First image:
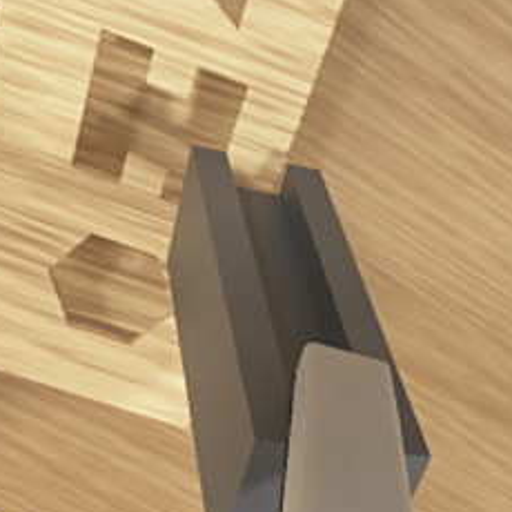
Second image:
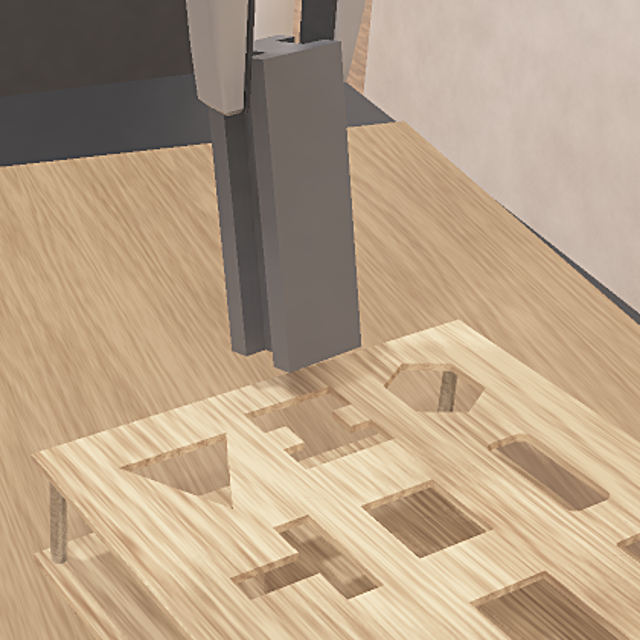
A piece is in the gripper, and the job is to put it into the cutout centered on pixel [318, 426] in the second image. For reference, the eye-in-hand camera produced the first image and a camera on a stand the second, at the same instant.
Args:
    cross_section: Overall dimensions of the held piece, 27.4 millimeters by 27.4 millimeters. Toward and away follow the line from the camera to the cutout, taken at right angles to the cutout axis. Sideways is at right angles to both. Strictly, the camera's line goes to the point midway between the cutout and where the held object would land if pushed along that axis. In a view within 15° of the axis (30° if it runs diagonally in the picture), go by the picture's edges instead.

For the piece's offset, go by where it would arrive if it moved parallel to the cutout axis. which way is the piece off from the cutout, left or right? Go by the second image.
left
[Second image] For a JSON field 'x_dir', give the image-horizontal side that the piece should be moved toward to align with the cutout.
right
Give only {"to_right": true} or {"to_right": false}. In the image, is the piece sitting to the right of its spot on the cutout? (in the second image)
{"to_right": false}
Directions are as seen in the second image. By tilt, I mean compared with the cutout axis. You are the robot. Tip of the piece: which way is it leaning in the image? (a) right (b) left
a
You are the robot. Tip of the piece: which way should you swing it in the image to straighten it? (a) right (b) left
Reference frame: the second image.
b
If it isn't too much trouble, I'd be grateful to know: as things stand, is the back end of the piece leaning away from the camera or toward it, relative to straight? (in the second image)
Away
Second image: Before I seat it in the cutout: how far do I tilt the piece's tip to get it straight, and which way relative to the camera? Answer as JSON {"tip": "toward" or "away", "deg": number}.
{"tip": "away", "deg": 10}
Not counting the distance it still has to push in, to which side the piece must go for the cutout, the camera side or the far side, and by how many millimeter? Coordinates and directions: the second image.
To the camera side, 22 mm.
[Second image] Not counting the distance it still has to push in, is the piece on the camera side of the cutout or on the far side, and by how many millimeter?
On the far side, 22 mm.
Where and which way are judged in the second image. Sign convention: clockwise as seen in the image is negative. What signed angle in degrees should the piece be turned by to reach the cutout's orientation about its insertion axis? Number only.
-4
